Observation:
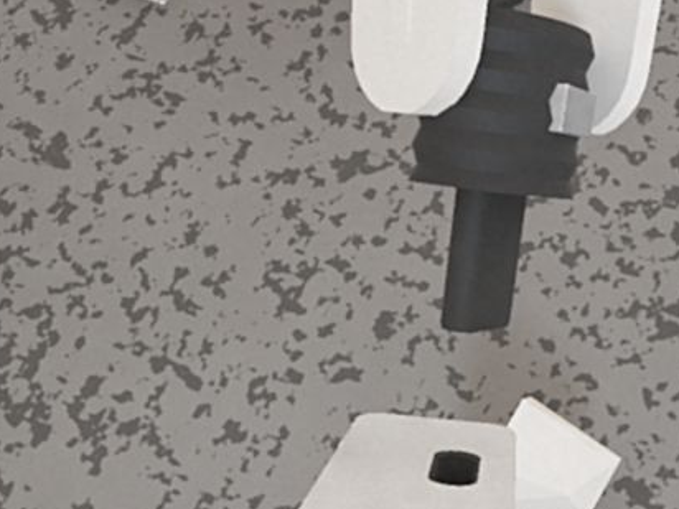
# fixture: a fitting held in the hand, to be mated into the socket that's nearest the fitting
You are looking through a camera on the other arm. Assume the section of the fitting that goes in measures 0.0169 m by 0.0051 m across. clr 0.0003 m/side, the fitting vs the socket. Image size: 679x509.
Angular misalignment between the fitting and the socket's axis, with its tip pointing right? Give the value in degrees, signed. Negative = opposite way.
-2
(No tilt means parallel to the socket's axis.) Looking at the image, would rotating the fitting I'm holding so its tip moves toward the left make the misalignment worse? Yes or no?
Yes
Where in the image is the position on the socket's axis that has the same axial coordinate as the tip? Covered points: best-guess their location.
[467, 331]
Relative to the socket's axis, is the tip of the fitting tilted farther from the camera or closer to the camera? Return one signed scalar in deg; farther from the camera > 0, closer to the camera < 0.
-1
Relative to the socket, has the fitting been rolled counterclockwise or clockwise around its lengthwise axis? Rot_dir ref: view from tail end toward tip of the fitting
Clockwise
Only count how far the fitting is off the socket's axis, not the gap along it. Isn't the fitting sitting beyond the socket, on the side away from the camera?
Yes
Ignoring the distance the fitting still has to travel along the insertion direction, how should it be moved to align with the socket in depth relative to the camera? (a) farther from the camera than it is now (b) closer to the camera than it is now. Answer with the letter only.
b
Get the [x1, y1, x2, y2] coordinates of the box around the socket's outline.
[432, 451, 476, 485]
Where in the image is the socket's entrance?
[455, 467]
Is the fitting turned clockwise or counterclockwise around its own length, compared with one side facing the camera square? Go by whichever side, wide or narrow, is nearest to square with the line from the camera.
Clockwise
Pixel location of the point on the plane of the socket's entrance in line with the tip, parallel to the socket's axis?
[463, 458]
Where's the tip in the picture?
[475, 327]
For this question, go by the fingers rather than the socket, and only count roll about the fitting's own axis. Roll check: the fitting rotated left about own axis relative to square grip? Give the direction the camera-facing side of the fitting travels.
No
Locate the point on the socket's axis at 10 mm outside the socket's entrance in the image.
[461, 399]
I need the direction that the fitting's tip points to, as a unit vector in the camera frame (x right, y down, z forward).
[-0.11, 0.95, 0.30]
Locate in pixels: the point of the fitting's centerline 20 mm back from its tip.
[494, 182]
